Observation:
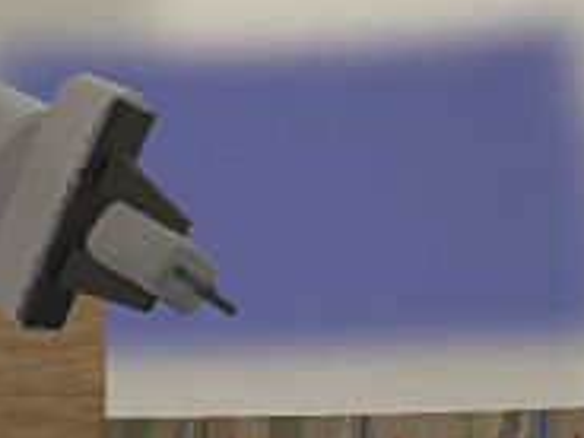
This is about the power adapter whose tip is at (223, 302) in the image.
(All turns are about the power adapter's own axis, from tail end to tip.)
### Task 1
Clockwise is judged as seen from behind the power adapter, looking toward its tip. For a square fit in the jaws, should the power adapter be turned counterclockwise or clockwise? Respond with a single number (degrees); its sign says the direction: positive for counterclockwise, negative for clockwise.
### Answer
-16
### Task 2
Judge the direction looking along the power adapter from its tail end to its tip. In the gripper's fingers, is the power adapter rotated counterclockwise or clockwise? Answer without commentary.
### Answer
Counterclockwise
